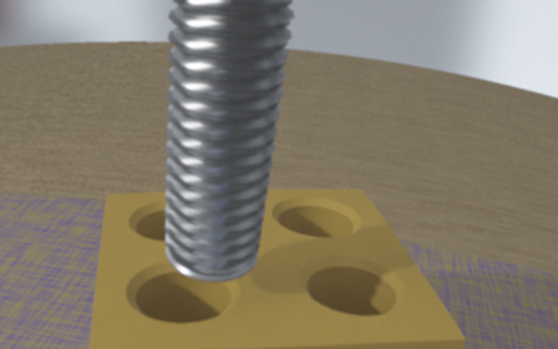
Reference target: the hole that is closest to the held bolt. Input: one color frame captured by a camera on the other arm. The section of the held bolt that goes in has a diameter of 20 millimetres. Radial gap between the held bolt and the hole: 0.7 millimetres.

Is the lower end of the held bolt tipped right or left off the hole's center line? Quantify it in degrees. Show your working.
Lower end at (211, 253)
50 mm back along its center line: (230, 24)
If it were straight, that would be at (212, 11)
The difference has a component of 15.4 px right
At about 6.02 px/mm, that's 15.4 / 6.02 = 2.6 mm
Its top leans asin(2.6 / 50) = 3° that way, so its lower end points left
So: left, 3°
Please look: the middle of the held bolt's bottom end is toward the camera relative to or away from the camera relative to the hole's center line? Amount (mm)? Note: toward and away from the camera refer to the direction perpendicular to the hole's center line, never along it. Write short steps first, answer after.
Lower end at (211, 253), hole at (183, 288)
Gap along the axis ≈ 9.8 mm
Pushed straight in, it lands at (211, 291)
Its miss has a component of 2.9 px toward the camera
Scale that way ≈ 2.51 px/mm
Offset = 2.9 / 2.51 = 1.2 mm
So: toward, 1.2 mm
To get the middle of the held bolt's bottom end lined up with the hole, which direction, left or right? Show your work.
Lower end at (211, 253), hole at (183, 288)
Gap along the axis ≈ 9.8 mm
Pushed straight in, it lands at (211, 291)
Its miss has a component of 28.1 px right
Scale that way ≈ 4.53 px/mm
Offset = 28.1 / 4.53 = 6.2 mm
So: left
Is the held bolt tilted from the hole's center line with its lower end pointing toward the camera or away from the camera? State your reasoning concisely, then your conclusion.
If it were straight, the held bolt would be seen about 60° from end-on
It's seen about 49° from end-on
Its top leans 60 - 49 = 11° toward the camera, so its lower end points away from the camera
So: away
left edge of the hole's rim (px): (135, 289)
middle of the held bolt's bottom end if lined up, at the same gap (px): (182, 250)
